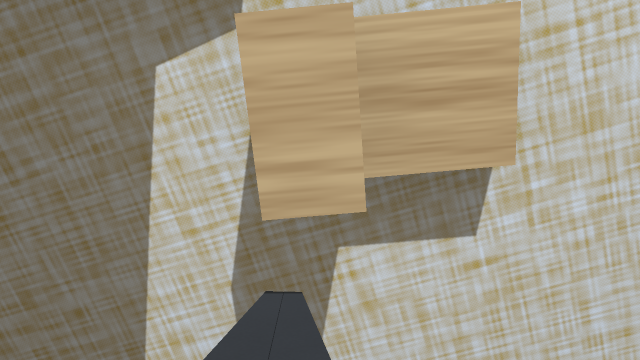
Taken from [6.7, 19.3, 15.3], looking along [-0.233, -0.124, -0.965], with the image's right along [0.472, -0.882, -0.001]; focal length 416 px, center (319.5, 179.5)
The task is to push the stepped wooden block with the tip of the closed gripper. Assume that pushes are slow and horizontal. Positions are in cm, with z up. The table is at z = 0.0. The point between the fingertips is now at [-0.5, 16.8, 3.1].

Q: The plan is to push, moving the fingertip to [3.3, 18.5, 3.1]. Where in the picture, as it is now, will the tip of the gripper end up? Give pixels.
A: [290, 180]

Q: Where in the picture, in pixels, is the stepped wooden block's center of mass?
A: [357, 102]

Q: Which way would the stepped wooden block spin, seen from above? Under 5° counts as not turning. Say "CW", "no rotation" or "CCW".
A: CW
